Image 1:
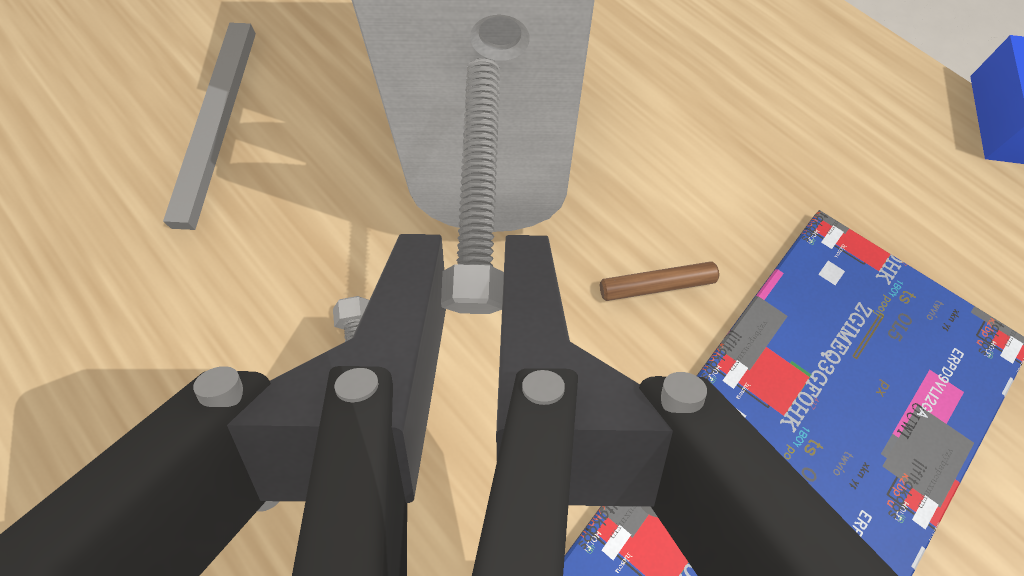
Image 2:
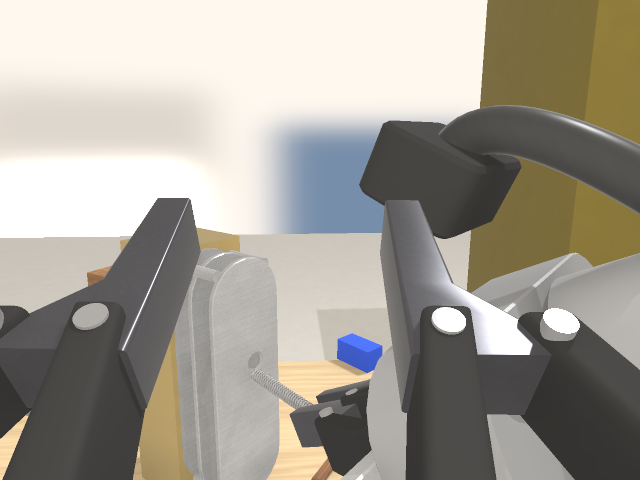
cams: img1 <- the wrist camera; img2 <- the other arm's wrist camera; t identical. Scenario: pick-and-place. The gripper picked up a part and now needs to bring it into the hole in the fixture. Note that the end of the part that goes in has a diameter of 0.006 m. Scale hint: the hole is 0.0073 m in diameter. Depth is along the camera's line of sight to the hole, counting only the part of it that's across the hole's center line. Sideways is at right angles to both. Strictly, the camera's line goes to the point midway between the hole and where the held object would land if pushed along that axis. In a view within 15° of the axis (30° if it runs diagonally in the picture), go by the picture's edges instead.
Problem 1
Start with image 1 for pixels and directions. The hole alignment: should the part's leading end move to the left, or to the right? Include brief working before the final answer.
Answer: Tip at (483, 67), hole at (499, 38)
Gap along the axis ≈ 2.6 mm
Pushed straight in, it lands at (484, 56)
Its miss has a component of 15.0 px to the left
Scale that way ≈ 5.8 px/mm
Offset = 15.0 / 5.8 = 2.6 mm
Answer: right
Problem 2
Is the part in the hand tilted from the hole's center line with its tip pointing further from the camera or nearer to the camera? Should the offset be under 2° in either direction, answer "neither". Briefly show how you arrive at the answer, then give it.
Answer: If it were straight, the part would be seen about 47° from end-on
It's seen about 56° from end-on
Its back end leans 56 - 47 = 9° further from the camera, so its tip points nearer to the camera
Answer: nearer
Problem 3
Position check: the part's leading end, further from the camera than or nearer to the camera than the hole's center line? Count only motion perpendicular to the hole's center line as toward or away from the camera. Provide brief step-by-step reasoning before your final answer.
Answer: Image 1: tip at (483, 67), hole at (499, 38)
Image 2: tip at (255, 373), hole at (255, 361)
Let g be the gap along the axis, d the offset away from image 1's camera, and s the offset to the right in image 1
s ≈ -2.6 mm
In image 1 it looks 4.8 mm out along the axis: 0.7 g + 0.71 d + 0.01 s = 4.8
In image 2 it looks 4.9 mm across the axis (down is positive): 0.84 d - 0.54 s = 4.9
Solving: g = 2.7 mm, d = 4.2 mm
Answer: further
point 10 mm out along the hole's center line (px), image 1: (498, 84)
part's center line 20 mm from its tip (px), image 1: (478, 173)
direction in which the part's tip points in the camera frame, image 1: [0.03, -0.97, 0.24]
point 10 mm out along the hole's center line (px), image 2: (271, 368)
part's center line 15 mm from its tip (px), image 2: (278, 389)
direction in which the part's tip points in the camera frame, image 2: [-0.76, -0.30, 0.58]
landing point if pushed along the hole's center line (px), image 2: (251, 372)
